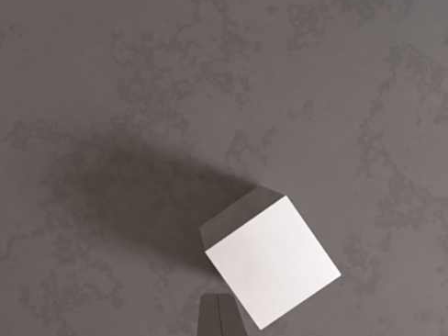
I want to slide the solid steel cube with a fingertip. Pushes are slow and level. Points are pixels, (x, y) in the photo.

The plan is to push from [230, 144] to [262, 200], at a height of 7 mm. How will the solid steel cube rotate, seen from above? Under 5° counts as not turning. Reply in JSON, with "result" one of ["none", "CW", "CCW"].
{"result": "CW"}
